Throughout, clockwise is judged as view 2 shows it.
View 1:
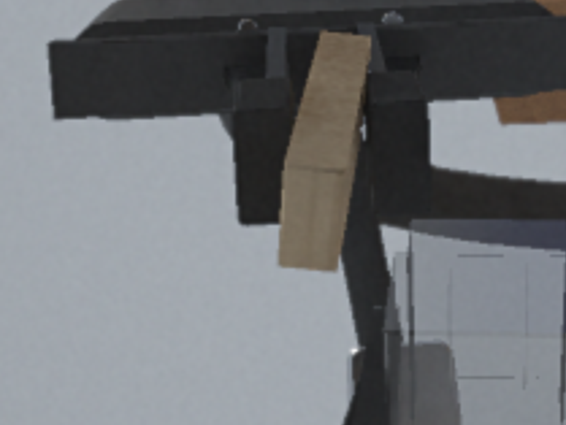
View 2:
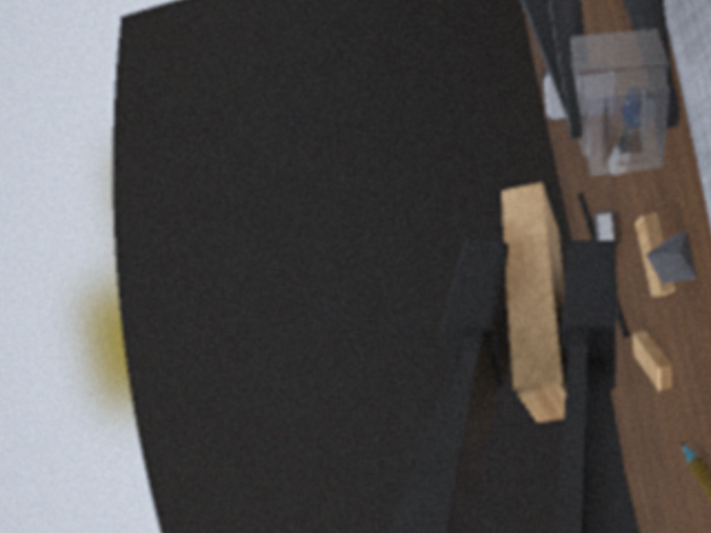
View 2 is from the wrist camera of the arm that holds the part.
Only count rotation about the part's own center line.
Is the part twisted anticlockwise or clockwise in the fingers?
Anticlockwise
